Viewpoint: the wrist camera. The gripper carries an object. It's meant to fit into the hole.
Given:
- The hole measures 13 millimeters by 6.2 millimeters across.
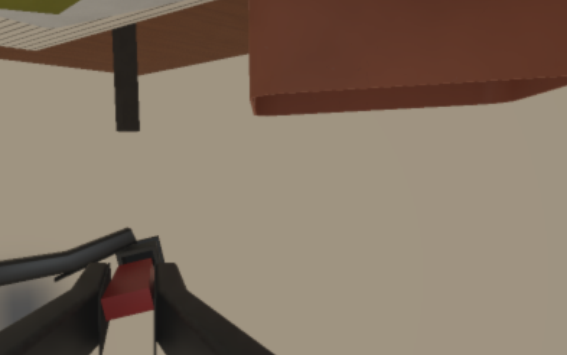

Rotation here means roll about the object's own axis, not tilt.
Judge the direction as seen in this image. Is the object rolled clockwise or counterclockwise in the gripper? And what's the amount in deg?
14 degrees counterclockwise
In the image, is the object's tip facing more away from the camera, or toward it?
away
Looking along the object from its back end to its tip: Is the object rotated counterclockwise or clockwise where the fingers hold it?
counterclockwise
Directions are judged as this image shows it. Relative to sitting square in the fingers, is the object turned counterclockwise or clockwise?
counterclockwise
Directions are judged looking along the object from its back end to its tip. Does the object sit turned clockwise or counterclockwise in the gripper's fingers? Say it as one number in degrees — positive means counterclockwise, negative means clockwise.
14
